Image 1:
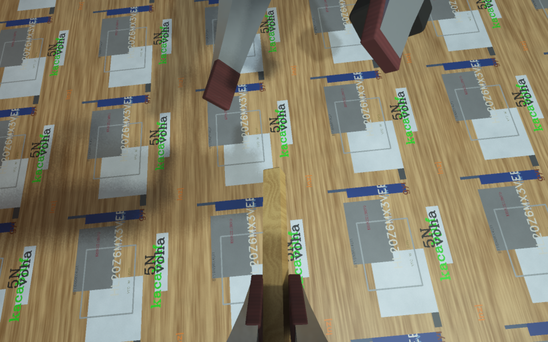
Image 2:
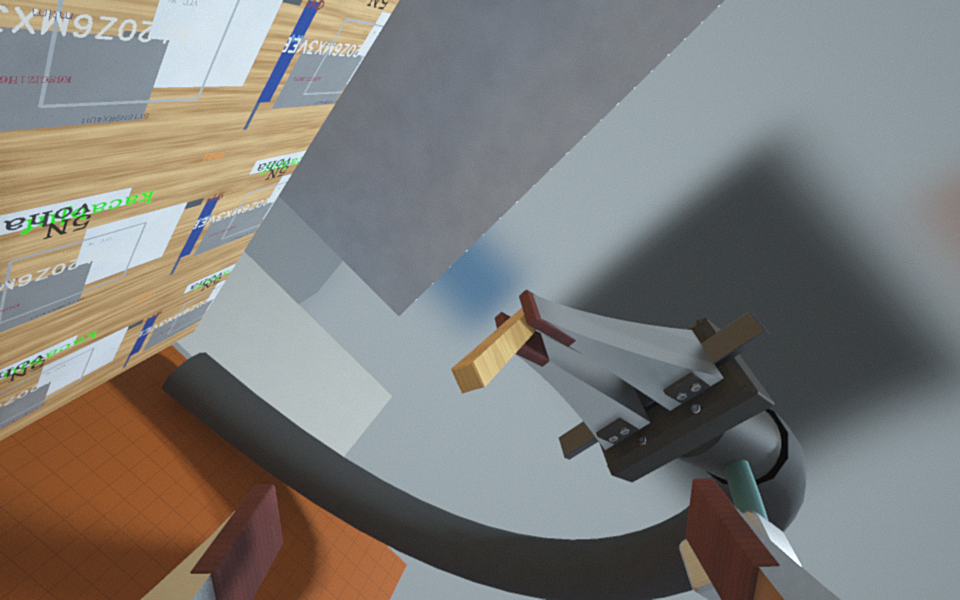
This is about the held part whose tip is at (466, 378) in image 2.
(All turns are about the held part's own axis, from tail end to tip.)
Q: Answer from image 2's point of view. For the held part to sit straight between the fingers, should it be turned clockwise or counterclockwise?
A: counterclockwise

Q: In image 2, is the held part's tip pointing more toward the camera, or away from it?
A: toward

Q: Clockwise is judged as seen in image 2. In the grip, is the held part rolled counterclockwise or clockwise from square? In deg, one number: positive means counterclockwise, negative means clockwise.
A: -19.6

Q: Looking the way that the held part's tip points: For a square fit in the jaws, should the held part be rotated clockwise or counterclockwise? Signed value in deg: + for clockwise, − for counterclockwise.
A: 19.6

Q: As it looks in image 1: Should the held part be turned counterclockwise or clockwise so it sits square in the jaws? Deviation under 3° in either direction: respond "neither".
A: clockwise
